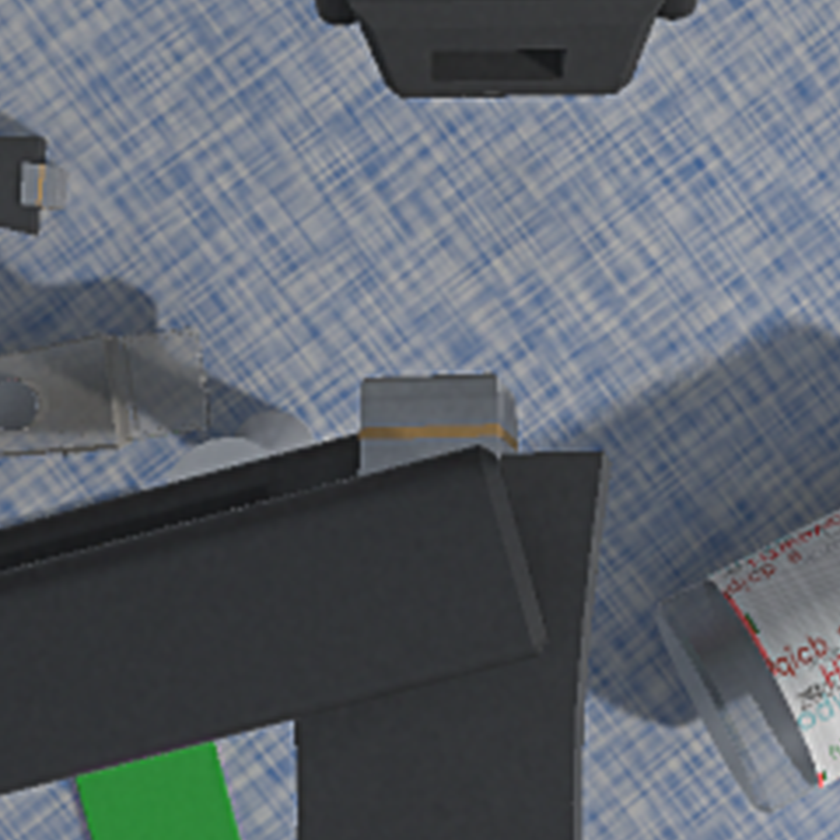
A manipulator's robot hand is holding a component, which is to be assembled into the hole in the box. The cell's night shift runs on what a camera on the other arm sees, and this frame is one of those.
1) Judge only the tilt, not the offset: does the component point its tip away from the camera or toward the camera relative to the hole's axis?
away
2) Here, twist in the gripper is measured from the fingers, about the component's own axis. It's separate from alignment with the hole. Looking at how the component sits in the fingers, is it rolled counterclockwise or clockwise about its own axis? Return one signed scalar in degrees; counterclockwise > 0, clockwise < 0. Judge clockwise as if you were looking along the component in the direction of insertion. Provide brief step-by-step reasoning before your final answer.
Across its tip, its midline runs from (379, 388) to (504, 383)
Square in the fingers, that would run from (378, 386) to (505, 385)
So it's rolled about 7° counterclockwise
Answer: 7
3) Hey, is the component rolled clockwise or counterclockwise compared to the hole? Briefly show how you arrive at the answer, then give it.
Across its tip, its midline runs from (379, 388) to (504, 383)
Matched to the hole, that would run from (378, 386) to (505, 385)
So it's rolled about 8° counterclockwise
Answer: counterclockwise
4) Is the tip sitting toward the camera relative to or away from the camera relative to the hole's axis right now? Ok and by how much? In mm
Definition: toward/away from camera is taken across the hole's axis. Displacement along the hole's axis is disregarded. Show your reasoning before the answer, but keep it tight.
Tip at (441, 385), hole at (496, 66)
Gap along the axis ≈ 24.3 mm
Pushed straight in, it lands at (436, 67)
Its miss has a component of 0.8 px away from the camera
Scale that way ≈ 2.91 px/mm
Offset = 0.8 / 2.91 = 0.3 mm
Answer: away, 0.3 mm
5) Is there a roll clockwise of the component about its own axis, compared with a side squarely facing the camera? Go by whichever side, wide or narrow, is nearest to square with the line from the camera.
no
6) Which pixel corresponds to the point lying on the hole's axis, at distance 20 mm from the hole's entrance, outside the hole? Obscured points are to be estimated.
(501, 327)
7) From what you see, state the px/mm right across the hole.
13.1
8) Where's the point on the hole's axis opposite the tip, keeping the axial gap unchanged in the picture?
(502, 384)
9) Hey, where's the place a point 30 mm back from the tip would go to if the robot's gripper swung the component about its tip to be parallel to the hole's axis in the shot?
(448, 782)
